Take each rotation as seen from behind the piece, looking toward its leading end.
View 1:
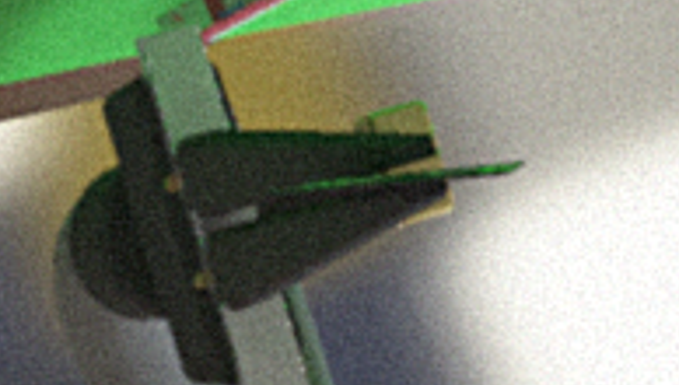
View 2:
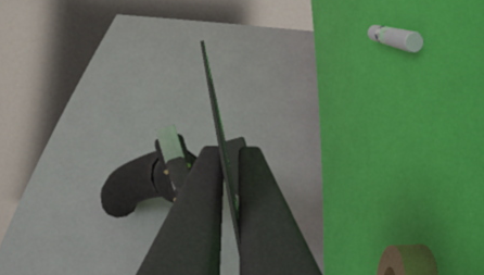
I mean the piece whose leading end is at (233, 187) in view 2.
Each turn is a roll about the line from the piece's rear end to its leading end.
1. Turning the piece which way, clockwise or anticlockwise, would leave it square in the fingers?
Clockwise

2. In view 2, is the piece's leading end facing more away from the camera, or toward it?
Away
